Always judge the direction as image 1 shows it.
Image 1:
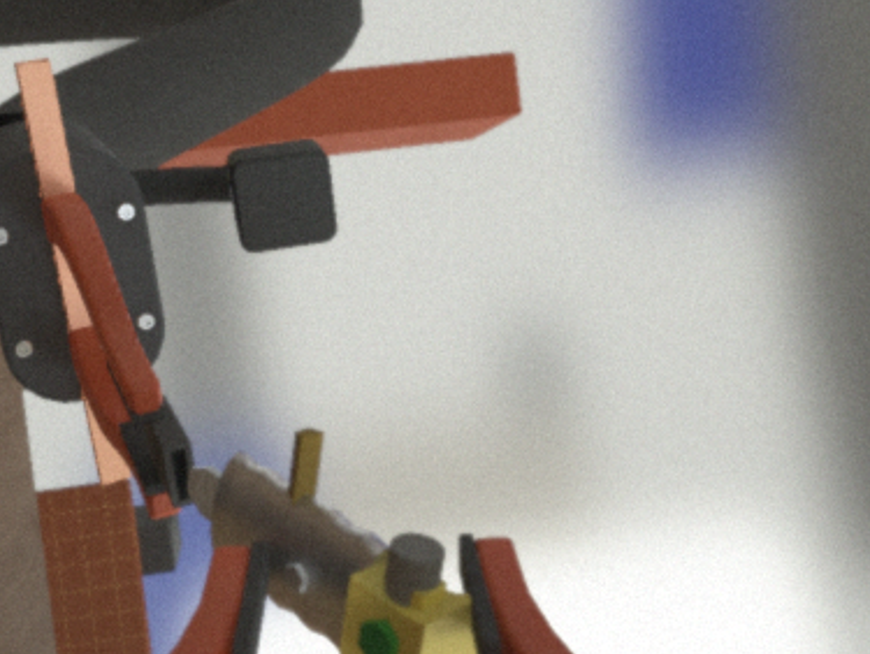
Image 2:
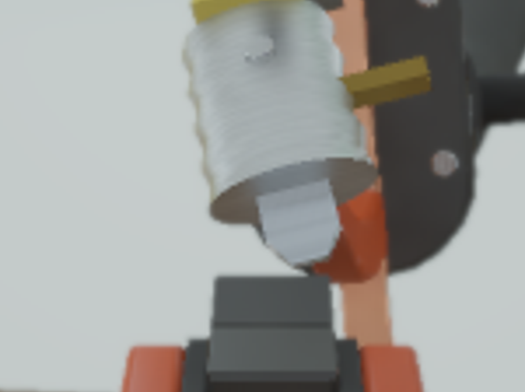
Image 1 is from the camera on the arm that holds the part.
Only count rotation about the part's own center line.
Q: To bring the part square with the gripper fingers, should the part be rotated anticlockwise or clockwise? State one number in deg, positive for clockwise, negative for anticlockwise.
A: -13

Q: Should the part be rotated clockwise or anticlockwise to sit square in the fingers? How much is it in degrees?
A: 13 deg anticlockwise
